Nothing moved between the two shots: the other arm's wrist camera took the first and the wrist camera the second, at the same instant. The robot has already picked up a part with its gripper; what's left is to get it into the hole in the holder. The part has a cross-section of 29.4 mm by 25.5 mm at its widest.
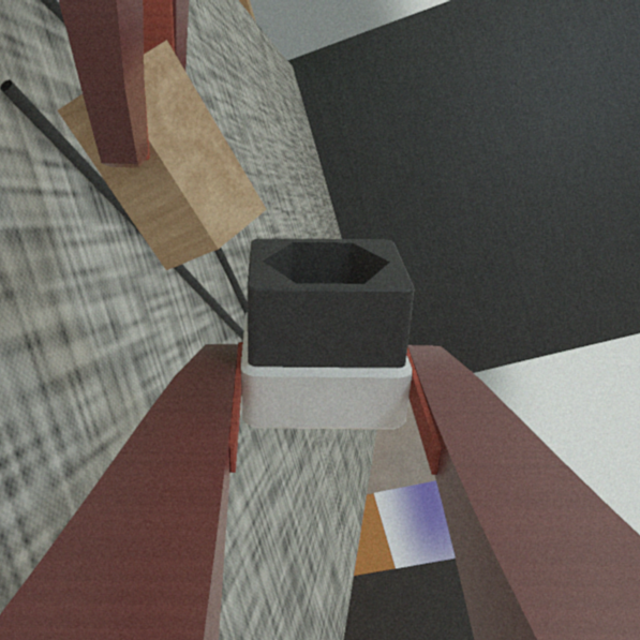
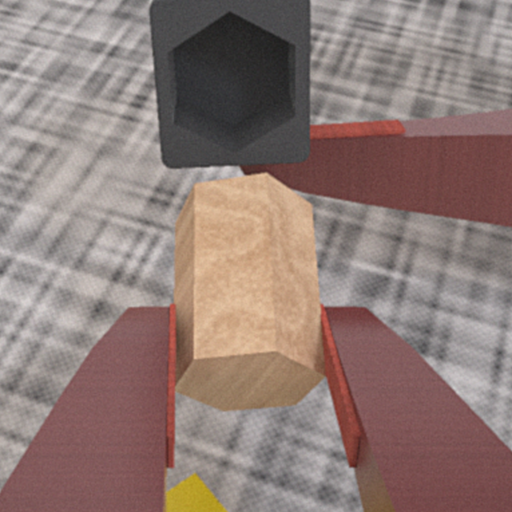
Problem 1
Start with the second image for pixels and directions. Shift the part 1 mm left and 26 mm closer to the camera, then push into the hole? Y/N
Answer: No. Tilt the part's rear end 30° closer to the camera, pivoting on its leading end. Turn it 20° counterclockwise, as seen from its rear end. Then make that move, and guide it straight in.

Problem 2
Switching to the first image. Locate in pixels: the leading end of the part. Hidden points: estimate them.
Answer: [213, 232]

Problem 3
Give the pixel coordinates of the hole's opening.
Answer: [326, 261]

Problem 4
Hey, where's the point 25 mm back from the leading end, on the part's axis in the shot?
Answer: [152, 134]

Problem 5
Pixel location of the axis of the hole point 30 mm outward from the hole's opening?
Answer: [332, 129]

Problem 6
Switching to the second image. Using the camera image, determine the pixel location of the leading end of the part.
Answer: [242, 213]

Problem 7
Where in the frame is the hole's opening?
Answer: [232, 85]

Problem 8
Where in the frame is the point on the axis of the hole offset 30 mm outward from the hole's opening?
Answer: [234, 135]

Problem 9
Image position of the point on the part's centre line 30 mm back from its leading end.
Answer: [246, 341]

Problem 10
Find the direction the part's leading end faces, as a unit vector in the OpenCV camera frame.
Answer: [0.01, -0.85, 0.52]

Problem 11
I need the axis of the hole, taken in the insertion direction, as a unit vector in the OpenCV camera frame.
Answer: [0.04, -0.48, 0.88]

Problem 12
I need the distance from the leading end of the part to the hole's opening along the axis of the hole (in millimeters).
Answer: 7 mm

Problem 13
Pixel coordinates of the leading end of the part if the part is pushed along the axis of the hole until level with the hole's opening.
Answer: [241, 199]

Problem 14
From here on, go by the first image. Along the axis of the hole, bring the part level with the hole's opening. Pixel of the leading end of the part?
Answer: [214, 262]
